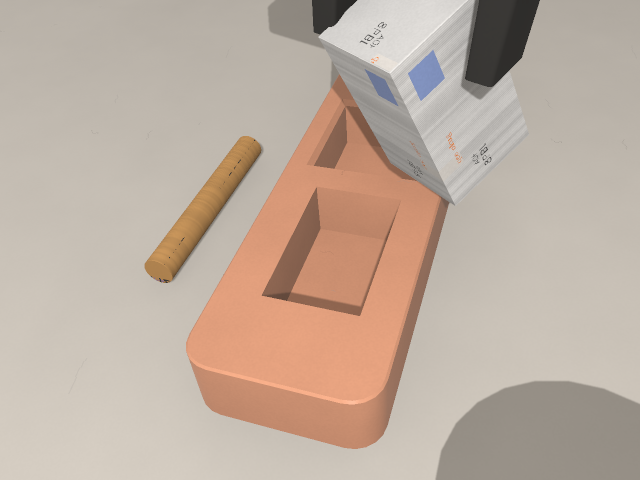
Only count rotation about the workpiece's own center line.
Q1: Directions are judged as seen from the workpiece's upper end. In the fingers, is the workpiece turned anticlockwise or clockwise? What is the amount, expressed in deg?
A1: clockwise, 18°
